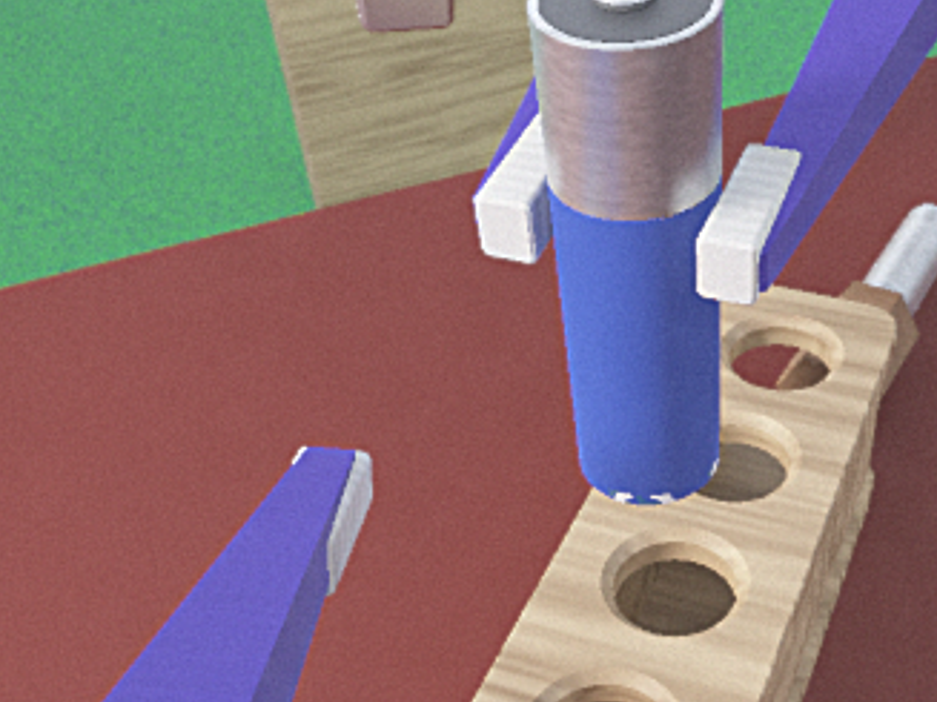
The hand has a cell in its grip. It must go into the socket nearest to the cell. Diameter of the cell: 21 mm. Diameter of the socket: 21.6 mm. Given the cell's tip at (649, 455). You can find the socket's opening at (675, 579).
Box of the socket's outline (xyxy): [612, 534, 738, 628]
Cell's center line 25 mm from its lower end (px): (642, 325)
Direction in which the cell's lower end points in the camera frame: [0.03, 0.65, 0.76]
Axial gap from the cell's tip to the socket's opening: 31.5 mm
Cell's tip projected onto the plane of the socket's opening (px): (652, 592)
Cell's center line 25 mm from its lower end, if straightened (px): (646, 319)

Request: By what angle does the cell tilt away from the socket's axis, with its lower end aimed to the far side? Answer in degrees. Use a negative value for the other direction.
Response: +3

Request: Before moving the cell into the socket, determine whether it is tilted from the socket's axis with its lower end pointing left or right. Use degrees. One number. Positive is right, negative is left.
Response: +1

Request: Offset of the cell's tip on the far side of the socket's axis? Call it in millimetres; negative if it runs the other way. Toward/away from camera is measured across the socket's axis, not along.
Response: -2.9

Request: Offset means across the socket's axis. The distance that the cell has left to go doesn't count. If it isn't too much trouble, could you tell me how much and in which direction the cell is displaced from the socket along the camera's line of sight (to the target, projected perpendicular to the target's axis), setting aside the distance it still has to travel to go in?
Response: 2.9 mm toward the camera

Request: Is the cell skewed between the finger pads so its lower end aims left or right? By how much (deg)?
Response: 0°
